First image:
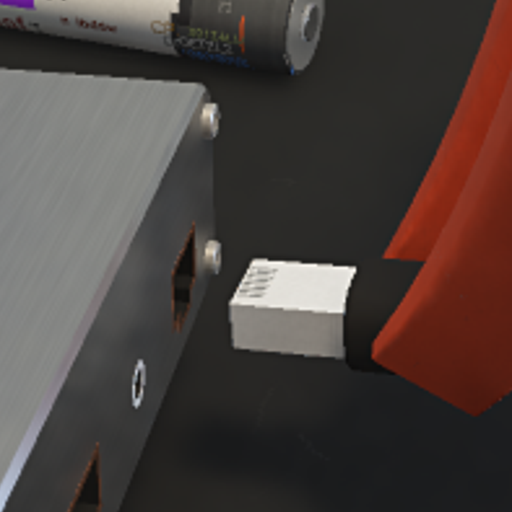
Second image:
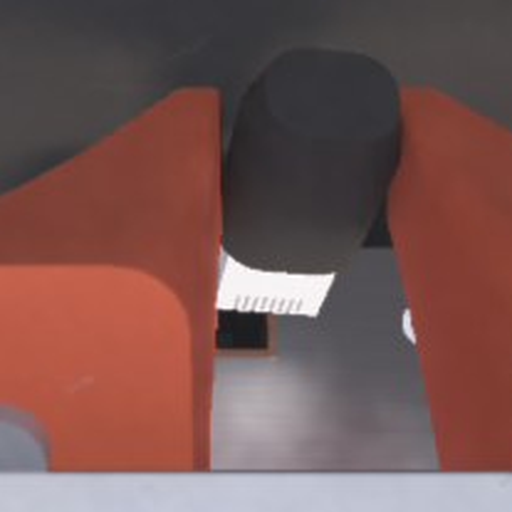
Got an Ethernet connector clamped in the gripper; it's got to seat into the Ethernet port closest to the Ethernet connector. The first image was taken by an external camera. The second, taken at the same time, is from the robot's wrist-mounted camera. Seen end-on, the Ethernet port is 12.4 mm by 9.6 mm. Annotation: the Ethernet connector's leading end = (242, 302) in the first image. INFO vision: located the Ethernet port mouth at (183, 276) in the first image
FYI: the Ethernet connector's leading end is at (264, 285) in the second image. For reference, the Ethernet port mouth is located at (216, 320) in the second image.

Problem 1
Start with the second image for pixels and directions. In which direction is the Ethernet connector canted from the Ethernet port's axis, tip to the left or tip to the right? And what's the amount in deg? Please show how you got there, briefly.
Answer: Tip at (264, 285)
30 mm back along its center line: (315, 144)
If it were straight, that would be at (291, 126)
The difference has a component of 25.9 px to the right
At about 10.66 px/mm, that's 25.9 / 10.66 = 2.4 mm
Its rear end leans asin(2.4 / 30) = 5° that way, so its tip points to the left
Answer: Left, 5 deg
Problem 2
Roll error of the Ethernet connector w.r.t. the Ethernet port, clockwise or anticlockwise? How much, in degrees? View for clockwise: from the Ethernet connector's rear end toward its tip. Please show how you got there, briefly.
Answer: Across its tip, its midline runs from (214, 281) to (314, 289)
Matched to the Ethernet port, that would run from (214, 282) to (314, 288)
So it's rolled about 1° clockwise
Answer: Clockwise, 1 deg
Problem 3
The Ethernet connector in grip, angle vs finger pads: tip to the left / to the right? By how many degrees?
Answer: Left, 8 deg
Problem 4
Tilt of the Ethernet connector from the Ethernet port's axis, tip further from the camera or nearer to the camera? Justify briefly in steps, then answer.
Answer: If it were straight, the Ethernet connector would be seen about 29° from end-on
It's seen about 27° from end-on
Its rear end leans 29 - 27 = 2° nearer to the camera, so its tip points further from the camera
Answer: Further
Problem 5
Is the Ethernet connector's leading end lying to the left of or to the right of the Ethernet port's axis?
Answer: Right
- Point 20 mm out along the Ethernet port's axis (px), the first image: (333, 291)
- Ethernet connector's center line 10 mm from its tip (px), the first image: (317, 309)
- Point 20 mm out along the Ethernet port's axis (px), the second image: (225, 231)
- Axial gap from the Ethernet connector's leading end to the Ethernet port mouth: 8.9 mm
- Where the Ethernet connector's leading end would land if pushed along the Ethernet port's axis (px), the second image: (258, 322)
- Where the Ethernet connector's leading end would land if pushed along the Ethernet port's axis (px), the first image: (175, 296)
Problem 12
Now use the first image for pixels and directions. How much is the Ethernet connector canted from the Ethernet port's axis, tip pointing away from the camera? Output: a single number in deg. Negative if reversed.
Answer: 5
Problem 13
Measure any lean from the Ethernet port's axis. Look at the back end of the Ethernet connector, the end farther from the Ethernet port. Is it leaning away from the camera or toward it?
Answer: Toward it
